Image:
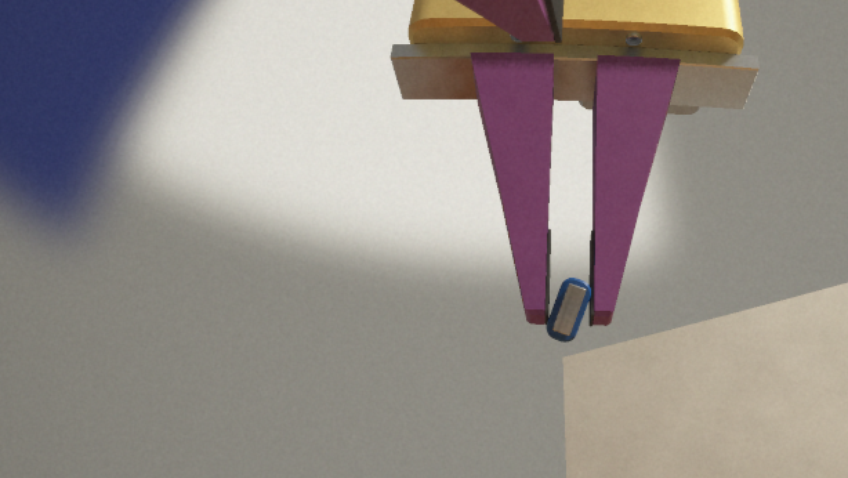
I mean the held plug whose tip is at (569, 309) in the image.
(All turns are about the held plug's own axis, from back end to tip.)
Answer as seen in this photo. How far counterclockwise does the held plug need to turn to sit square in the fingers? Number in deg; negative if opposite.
19

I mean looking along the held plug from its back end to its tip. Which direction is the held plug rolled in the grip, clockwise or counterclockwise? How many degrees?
Counterclockwise, 19°
